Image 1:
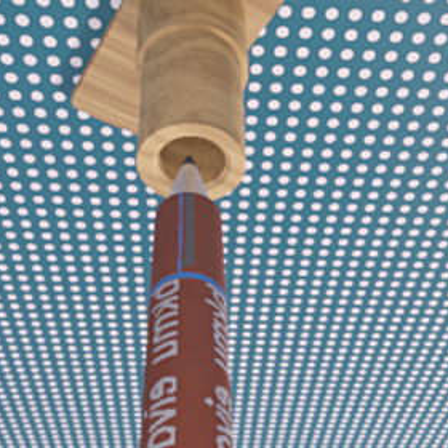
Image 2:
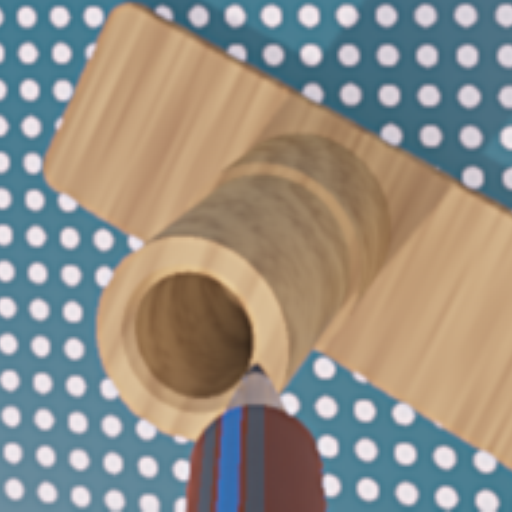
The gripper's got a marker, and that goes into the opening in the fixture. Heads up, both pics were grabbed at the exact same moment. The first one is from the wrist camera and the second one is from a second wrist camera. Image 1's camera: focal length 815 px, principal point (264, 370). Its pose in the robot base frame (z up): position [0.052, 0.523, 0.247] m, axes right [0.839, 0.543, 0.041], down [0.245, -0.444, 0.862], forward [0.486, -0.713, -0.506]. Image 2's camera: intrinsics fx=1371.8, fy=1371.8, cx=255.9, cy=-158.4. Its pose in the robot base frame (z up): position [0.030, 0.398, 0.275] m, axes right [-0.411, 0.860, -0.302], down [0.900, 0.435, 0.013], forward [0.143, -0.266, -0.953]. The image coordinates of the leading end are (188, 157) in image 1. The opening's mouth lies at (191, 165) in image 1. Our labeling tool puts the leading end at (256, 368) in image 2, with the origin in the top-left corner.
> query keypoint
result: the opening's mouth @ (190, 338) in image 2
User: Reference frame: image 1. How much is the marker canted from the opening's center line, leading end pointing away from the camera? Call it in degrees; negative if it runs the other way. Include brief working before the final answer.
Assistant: If it were straight, the marker would be seen about 45° from end-on
It's seen about 27° from end-on
Its back end leans 45 - 27 = 18° closer to the camera, so its leading end points farther from the camera
Final answer: +18
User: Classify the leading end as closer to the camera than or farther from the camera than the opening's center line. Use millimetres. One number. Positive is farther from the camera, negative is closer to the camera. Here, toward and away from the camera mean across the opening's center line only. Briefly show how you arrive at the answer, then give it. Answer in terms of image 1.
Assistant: Image 1: leading end at (188, 157), opening at (191, 165)
Image 2: leading end at (256, 368), opening at (190, 338)
Let g be the gap along the axis, d the offset away from image 1's camera, and s the offset to the right in image 1
s ≈ -0.8 mm
In image 1 it looks -2.1 mm out along the axis: 0.71 g + 0.7 d = -2.1
In image 2 it looks 9.8 mm across the axis (right is positive): -0.7 d + 0.71 s = 9.8
Solving: g = 11.6 mm, d = -14.8 mm
Final answer: -14.8
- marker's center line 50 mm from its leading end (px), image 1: (188, 261)
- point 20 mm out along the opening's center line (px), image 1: (191, 216)
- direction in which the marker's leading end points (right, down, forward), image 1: [-0.06, -0.67, 0.74]
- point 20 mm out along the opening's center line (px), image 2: (142, 388)
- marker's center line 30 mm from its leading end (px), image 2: (256, 460)
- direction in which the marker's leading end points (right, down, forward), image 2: [0.00, 0.00, 1.00]
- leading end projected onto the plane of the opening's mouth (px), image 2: (279, 340)
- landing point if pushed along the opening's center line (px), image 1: (189, 127)
